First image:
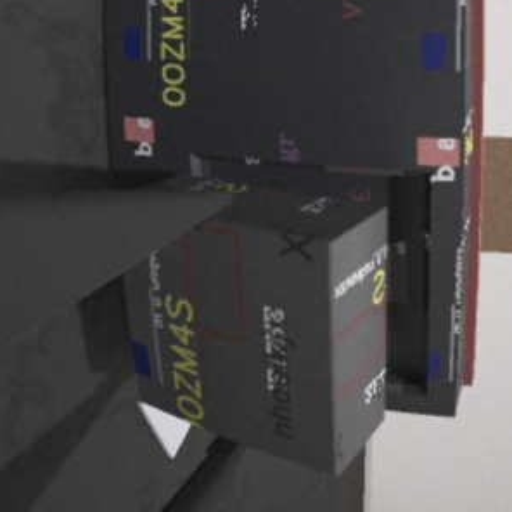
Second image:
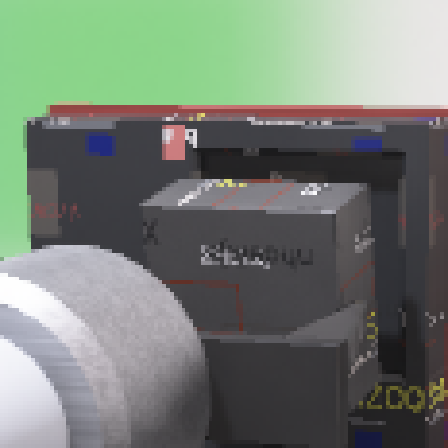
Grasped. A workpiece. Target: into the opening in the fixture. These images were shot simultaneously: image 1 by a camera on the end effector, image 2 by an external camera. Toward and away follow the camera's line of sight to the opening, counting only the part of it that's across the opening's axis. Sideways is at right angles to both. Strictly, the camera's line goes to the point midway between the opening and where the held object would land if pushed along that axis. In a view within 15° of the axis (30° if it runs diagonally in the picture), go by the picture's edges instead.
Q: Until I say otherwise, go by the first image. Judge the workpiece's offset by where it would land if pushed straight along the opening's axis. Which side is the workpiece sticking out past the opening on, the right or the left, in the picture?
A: left
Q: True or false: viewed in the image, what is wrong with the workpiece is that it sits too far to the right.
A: False
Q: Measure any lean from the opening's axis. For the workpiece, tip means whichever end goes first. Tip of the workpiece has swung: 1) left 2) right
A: 2
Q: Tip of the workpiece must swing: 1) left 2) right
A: 1
